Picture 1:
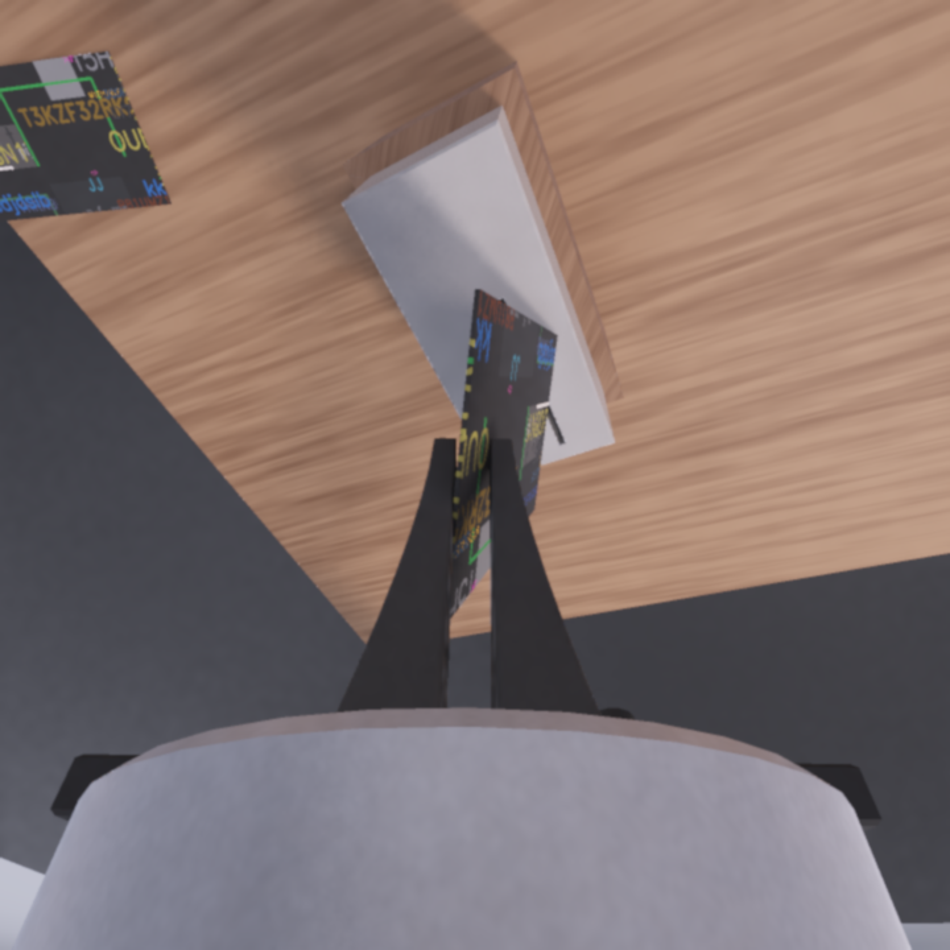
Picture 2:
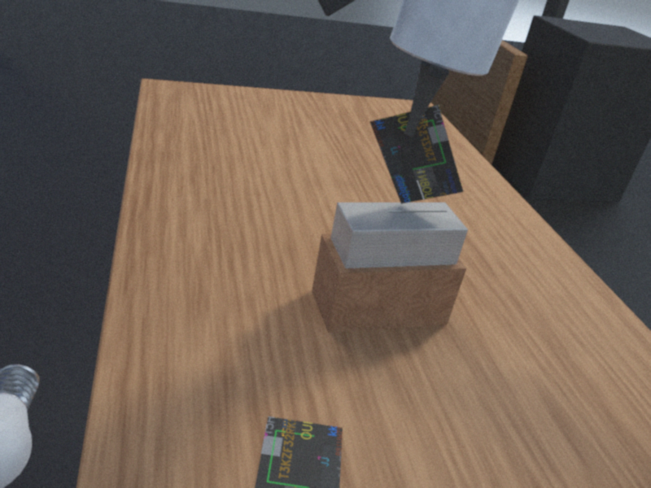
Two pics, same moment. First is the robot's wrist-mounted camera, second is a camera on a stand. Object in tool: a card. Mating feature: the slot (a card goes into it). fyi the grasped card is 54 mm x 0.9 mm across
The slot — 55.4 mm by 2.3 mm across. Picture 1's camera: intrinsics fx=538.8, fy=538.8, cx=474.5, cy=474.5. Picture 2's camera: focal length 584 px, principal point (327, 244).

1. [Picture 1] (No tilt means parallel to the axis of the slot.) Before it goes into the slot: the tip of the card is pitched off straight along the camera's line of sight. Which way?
Away from the lens
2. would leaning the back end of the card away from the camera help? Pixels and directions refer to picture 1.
yes
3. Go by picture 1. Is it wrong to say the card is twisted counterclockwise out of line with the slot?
Yes
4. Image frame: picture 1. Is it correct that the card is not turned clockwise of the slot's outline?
No
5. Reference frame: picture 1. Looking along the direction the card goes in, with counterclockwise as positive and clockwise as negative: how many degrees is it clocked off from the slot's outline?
-25.8°
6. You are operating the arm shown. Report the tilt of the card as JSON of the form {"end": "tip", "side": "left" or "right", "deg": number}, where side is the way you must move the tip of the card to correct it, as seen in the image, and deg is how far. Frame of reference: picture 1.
{"end": "tip", "side": "left", "deg": 9.6}
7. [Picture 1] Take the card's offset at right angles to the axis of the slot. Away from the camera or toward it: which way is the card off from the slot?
away
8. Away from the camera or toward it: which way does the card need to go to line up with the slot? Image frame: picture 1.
toward
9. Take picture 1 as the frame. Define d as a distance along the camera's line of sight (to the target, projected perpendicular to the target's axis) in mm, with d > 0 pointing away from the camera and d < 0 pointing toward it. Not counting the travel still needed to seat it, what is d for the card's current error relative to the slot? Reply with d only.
8.9
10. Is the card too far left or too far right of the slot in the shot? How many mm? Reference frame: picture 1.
Right, 2.7 mm
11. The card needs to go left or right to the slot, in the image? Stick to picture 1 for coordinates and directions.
Left
